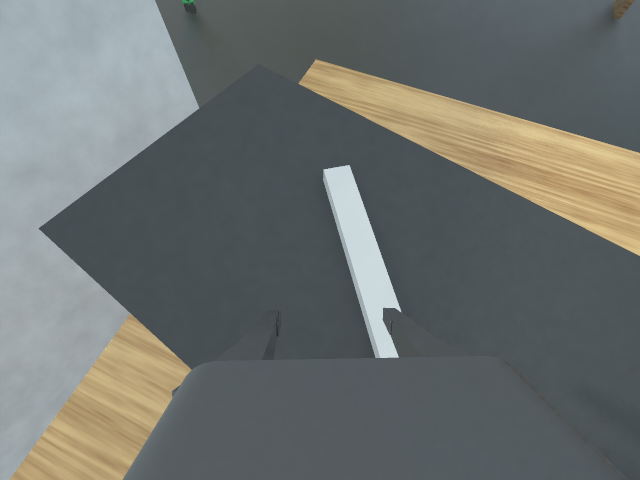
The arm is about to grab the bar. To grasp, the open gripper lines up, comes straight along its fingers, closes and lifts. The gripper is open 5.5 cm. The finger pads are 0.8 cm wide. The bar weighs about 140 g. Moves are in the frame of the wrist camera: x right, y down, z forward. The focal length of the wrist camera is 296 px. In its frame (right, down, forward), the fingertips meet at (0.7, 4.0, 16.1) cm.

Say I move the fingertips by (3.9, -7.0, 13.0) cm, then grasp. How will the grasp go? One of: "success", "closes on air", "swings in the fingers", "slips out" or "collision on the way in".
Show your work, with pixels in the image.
Open fingertips: (338, 209) and (393, 209)
Their height above the table: 4.7 cm
Way in: clear.
Between the pads: nothing. They close 3.3 cm short of it.
Answer: closes on air

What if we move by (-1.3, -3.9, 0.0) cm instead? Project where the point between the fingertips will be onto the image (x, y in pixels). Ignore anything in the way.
(307, 242)

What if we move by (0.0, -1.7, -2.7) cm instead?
(335, 292)

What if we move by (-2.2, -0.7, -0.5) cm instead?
(291, 303)

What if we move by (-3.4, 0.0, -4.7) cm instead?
(250, 345)
